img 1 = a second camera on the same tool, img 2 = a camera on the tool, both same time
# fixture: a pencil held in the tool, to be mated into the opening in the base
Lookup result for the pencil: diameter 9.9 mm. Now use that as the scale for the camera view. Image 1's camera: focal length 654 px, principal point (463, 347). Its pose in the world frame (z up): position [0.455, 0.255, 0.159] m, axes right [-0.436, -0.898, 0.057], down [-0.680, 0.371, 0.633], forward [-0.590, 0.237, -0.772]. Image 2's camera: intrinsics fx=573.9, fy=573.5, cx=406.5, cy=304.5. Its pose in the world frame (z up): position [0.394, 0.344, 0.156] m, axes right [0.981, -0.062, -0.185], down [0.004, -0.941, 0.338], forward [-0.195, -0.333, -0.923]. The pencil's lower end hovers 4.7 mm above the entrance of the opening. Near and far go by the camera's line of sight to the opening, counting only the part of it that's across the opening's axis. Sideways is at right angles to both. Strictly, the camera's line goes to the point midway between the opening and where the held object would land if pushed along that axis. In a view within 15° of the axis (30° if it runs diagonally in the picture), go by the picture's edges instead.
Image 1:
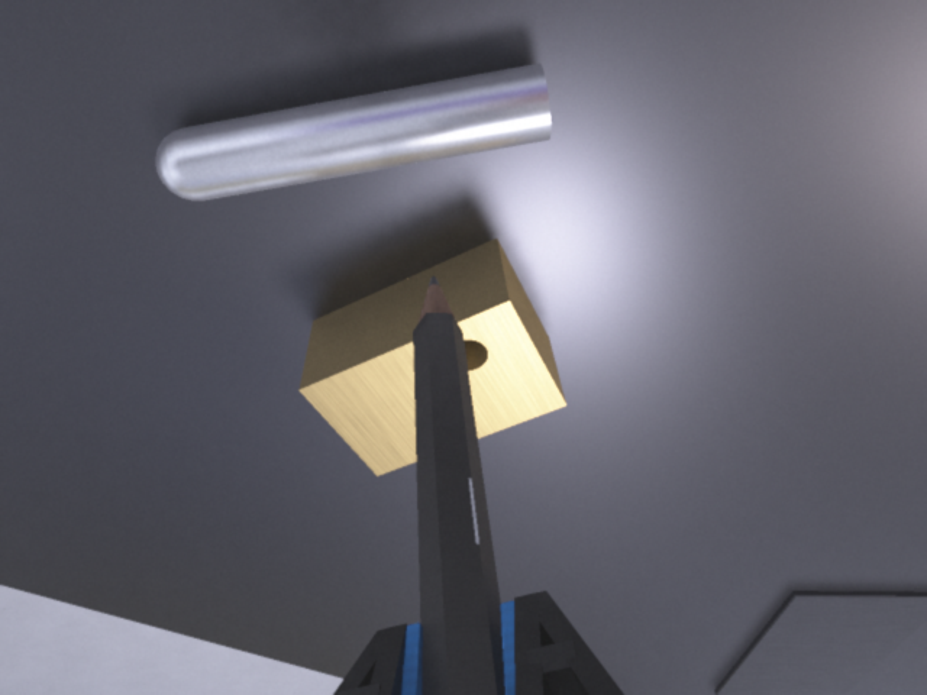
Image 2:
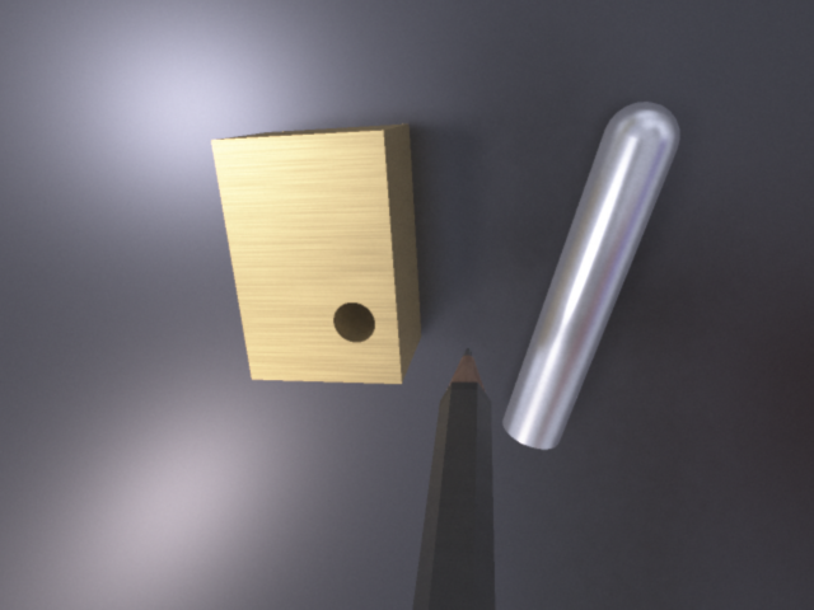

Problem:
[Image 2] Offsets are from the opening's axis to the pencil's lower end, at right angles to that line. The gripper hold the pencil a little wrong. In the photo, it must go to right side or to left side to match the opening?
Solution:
Left side
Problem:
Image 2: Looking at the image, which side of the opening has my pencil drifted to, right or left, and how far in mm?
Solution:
Right, 27 mm
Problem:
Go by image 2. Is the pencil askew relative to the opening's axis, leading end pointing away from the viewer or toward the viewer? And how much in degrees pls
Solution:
toward, 1 degree
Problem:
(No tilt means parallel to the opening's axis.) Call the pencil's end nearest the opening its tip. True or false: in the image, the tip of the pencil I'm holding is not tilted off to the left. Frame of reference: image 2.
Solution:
False
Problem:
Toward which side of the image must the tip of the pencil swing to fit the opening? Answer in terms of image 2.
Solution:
Right
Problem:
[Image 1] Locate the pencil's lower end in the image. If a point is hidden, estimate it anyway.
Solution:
(433, 278)
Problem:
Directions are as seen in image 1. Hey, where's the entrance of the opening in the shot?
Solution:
(467, 355)
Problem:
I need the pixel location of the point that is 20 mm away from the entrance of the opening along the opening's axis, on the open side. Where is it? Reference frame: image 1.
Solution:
(473, 410)
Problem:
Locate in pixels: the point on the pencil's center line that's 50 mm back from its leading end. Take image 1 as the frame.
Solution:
(445, 427)
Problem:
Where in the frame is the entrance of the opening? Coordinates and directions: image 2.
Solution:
(354, 322)
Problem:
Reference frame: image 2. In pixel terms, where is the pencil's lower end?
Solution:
(468, 349)
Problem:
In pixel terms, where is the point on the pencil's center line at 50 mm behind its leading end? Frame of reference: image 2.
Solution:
(459, 502)
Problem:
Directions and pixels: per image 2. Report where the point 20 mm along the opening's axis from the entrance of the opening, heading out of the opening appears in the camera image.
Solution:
(328, 357)
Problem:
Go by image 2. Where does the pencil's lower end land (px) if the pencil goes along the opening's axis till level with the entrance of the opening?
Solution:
(470, 341)
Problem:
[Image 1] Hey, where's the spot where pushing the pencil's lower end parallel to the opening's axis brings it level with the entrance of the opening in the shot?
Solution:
(433, 266)
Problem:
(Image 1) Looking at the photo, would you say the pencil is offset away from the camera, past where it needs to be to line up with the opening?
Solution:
No
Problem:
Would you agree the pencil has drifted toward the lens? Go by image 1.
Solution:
Yes
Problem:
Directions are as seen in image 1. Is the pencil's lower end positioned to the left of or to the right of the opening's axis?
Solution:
left
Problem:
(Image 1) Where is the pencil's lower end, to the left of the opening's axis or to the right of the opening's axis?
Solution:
left
